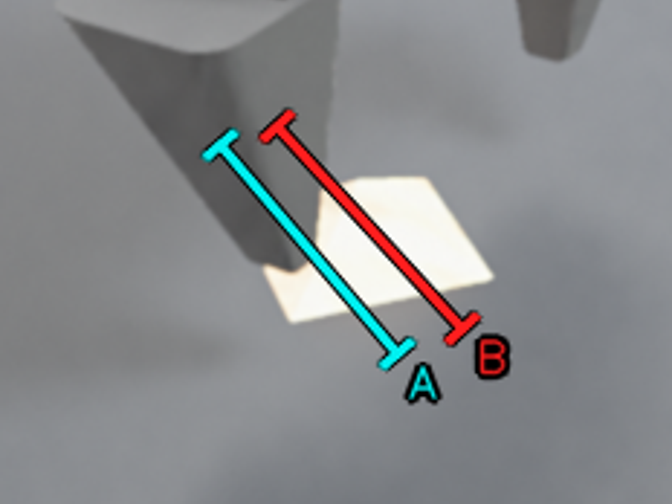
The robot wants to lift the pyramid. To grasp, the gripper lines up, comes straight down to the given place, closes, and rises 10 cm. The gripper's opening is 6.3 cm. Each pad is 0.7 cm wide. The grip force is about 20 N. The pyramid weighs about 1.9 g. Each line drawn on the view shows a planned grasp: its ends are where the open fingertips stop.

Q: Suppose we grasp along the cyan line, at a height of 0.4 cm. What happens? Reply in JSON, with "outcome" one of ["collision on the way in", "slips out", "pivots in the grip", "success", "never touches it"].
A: {"outcome": "slips out"}
